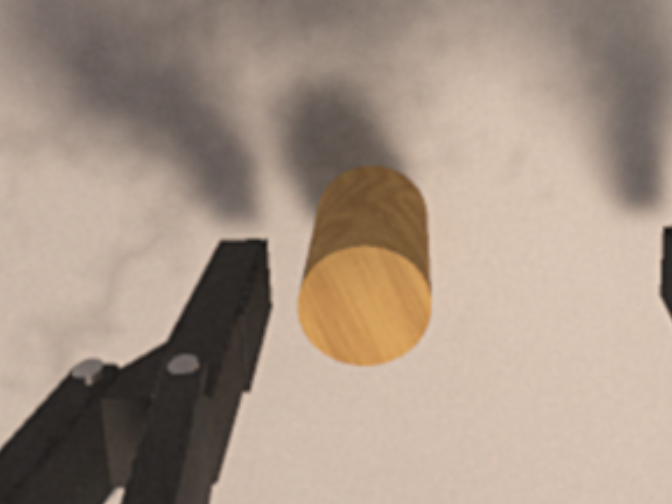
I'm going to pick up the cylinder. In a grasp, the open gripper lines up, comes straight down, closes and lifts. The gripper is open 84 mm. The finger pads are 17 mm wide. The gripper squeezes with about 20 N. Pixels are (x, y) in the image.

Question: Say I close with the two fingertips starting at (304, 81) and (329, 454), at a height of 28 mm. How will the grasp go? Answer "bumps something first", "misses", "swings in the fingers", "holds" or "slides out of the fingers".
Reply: holds
